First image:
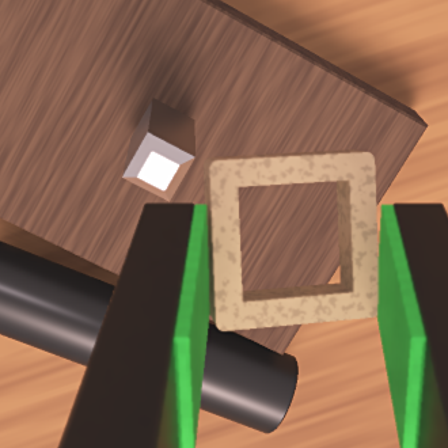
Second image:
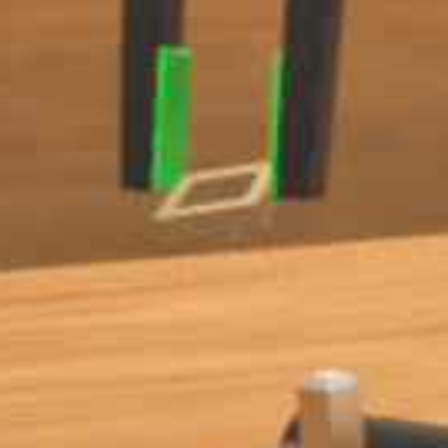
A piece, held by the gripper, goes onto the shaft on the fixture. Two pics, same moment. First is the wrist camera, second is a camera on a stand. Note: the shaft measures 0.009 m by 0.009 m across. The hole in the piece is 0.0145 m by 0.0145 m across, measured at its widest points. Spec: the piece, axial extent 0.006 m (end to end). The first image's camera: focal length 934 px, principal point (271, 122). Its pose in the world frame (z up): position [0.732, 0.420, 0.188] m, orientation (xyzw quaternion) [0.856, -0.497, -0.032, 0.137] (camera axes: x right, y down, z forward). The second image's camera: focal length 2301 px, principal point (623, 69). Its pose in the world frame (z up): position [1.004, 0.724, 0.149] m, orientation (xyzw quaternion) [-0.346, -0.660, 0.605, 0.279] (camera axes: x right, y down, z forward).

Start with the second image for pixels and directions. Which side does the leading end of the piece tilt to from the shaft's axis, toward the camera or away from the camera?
away

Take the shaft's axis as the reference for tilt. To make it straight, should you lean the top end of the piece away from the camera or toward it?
away

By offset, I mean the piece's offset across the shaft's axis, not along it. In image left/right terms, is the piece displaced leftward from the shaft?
Yes

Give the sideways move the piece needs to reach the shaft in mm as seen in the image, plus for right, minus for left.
+17.7 mm

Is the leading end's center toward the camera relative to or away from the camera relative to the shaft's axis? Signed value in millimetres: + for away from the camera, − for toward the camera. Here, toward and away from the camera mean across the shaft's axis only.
3.6

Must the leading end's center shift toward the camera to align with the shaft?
yes

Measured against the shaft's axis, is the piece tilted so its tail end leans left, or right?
left

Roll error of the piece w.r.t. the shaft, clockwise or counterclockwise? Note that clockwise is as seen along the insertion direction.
counterclockwise
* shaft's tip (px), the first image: (158, 171)
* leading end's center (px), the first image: (285, 233)
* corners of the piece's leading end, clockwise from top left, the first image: (202, 157), (360, 148), (365, 306), (209, 320)
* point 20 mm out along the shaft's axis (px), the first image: (153, 215)
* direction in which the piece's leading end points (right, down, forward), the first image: [-0.20, -0.03, 0.98]
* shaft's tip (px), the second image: (327, 374)
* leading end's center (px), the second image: (226, 218)
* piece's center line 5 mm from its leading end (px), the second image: (219, 195)
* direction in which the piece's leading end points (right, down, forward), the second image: [0.20, 0.92, 0.32]
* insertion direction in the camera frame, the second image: [0.05, 0.99, 0.11]
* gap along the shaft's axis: 32.1 mm
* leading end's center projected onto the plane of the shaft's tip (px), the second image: (237, 378)
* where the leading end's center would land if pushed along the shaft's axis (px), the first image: (267, 159)

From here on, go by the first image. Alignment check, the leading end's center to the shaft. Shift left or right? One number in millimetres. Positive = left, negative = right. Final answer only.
18.1

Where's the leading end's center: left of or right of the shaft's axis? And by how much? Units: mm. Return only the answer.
18.1 mm right
